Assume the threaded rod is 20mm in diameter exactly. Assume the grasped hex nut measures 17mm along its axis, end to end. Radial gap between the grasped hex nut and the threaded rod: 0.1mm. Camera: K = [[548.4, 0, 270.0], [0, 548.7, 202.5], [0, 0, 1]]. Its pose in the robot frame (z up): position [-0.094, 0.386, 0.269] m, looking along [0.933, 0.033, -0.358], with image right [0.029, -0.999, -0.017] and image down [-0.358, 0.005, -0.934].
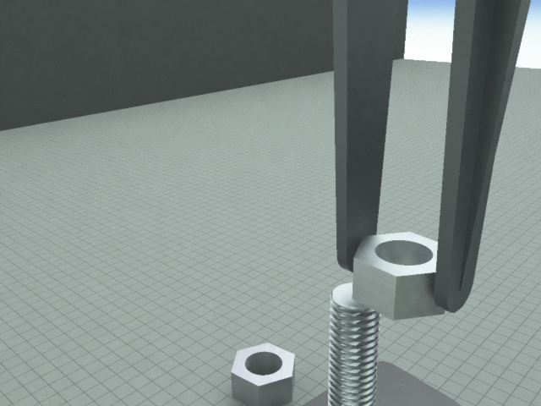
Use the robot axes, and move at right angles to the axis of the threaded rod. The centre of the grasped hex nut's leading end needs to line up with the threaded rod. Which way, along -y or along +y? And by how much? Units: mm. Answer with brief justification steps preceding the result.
Move right ≈ -16.3 mm, along [-0.18, -0.98, 0.00]
Move farther from the camera ≈ 5.2 mm, along [0.98, -0.18, 0.00]
y: -16.3 × -0.98 + 5.2 × -0.18 = 15.0 mm
So: +y, 15.0 mm

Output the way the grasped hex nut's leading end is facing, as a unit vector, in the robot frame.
[0.01, 0.00, -1.00]

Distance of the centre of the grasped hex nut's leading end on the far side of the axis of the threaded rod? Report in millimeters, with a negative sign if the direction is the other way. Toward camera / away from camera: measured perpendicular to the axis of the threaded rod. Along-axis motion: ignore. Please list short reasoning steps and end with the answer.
Leading end at [400, 293], threaded rod at [356, 294]
Gap along the axis ≈ 5.0 mm
Pushed straight on, it lands at [399, 305]
Its miss has a component of 7.1 px closer to the camera
Scale that way ≈ 1.37 px/mm
Offset = 7.1 / 1.37 = 5.2 mm
So: -5.2

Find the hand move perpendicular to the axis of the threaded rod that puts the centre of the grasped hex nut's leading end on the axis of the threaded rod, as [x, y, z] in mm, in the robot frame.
[8.0, 15.1, 0.0]

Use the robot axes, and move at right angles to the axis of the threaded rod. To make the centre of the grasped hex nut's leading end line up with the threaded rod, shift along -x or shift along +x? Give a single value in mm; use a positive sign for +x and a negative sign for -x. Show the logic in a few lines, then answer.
Move right ≈ -16.3 mm, along [-0.18, -0.98, 0.00]
Move farther from the camera ≈ 5.2 mm, along [0.98, -0.18, 0.00]
x: -16.3 × -0.18 + 5.2 × 0.98 = 8.0 mm
So: +8.0

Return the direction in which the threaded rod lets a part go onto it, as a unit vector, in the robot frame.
[0.00, 0.00, -1.00]

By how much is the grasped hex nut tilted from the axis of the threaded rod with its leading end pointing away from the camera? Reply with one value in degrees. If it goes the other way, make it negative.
0

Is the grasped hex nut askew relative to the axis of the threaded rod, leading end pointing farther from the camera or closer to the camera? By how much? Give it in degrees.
0°
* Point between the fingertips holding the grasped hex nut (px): [400, 286]
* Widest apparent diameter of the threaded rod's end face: 48 px
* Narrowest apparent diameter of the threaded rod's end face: 24 px
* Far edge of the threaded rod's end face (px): [357, 283]
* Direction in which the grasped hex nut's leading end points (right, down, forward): [0.02, 0.93, 0.36]
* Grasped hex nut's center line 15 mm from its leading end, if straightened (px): [403, 257]
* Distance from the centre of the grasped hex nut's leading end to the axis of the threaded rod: 17.1 mm
